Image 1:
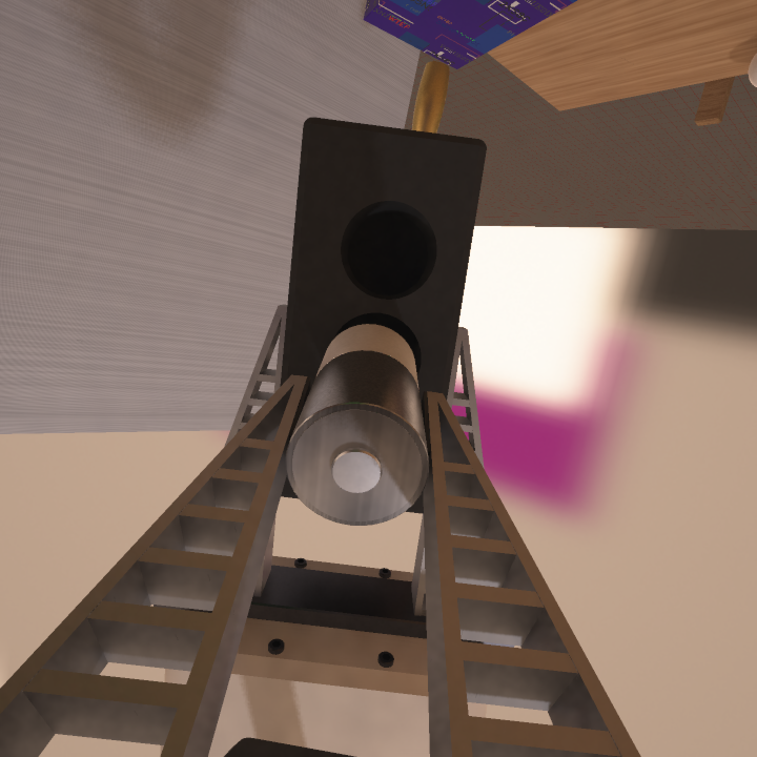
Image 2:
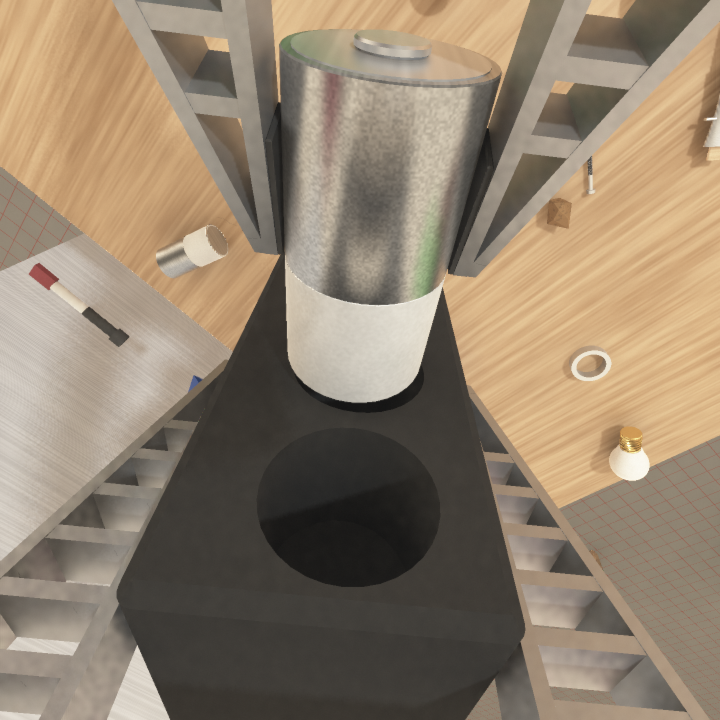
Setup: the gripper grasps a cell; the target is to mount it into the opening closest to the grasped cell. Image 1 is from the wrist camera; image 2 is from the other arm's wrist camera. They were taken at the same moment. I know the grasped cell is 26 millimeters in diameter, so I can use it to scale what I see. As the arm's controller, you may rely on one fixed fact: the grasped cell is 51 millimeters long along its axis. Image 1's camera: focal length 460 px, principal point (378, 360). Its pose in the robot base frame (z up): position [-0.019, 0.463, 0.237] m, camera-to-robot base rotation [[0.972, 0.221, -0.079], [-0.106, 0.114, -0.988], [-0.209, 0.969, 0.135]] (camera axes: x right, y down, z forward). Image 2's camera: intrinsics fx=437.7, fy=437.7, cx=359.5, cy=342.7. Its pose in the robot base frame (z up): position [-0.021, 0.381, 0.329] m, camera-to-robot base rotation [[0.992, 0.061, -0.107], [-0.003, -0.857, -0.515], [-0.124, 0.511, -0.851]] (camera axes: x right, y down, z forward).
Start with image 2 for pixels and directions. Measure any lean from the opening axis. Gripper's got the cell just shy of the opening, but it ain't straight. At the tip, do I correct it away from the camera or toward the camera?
Toward

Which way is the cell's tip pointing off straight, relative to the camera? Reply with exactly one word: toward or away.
away

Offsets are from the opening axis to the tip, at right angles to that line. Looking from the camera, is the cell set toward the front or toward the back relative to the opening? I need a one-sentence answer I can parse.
It is set toward the front.

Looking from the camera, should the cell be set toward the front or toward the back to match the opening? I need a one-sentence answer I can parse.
It should be set toward the back.
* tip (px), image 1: (369, 368)
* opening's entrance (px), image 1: (375, 358)
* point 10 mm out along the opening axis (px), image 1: (374, 365)
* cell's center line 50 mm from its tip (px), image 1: (356, 468)
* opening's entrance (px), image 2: (359, 367)
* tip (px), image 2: (354, 351)
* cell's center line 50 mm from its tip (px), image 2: (391, 50)
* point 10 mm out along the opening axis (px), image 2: (364, 326)
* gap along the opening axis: 5.2 mm
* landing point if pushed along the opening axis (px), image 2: (352, 371)
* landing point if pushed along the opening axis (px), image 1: (369, 364)

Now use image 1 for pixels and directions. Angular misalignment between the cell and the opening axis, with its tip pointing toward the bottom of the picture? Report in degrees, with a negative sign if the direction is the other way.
-10
